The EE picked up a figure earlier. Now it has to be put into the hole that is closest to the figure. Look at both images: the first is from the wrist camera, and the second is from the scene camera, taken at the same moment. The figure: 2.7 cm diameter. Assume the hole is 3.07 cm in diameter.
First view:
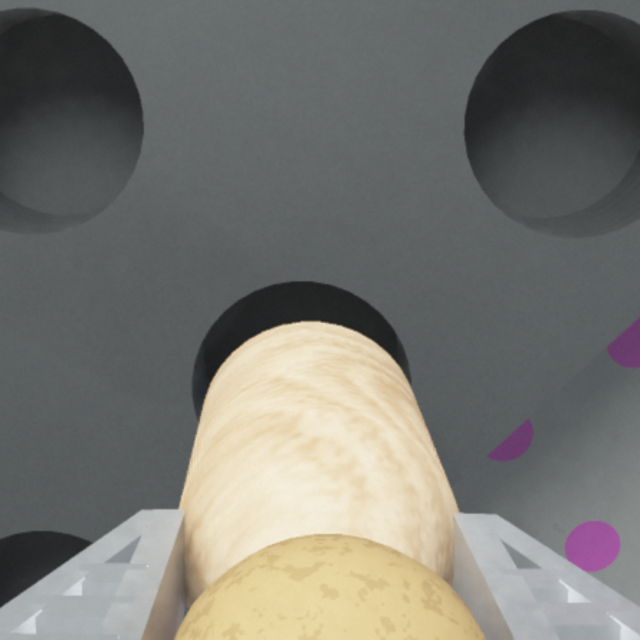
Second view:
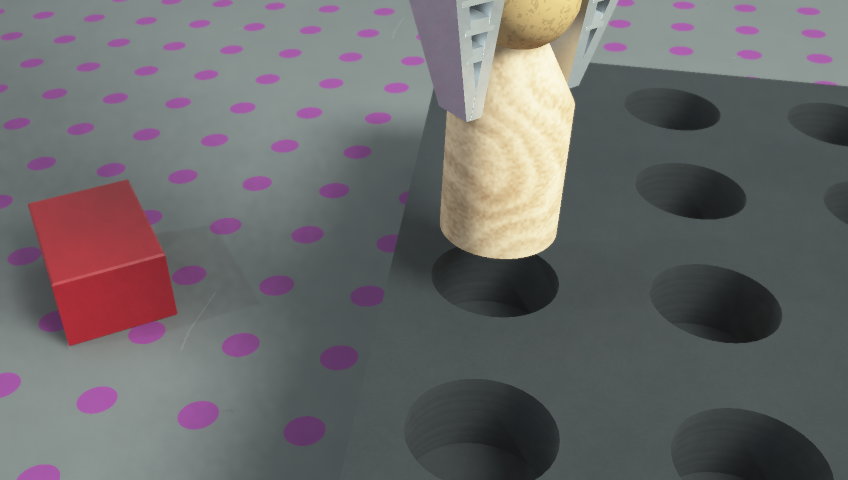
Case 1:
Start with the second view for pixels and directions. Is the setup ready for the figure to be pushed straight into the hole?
Yes. It's lined up and straight, so push it straight in.
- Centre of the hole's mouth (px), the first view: (301, 388)
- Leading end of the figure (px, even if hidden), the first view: (309, 426)
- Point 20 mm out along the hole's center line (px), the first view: (302, 441)
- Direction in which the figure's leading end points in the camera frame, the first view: [0.01, -0.14, 0.99]
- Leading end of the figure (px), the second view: (497, 226)
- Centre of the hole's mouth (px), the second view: (495, 277)
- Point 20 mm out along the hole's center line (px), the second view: (503, 207)
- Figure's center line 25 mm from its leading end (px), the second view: (507, 131)
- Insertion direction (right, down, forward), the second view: [-0.05, 0.83, 0.55]
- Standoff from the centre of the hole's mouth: 14.9 mm
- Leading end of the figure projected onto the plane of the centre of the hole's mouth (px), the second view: (492, 279)
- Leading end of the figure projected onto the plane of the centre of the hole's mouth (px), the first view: (308, 388)
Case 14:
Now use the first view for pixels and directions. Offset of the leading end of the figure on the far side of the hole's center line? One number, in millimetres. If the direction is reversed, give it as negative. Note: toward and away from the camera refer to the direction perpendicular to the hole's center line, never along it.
0.0
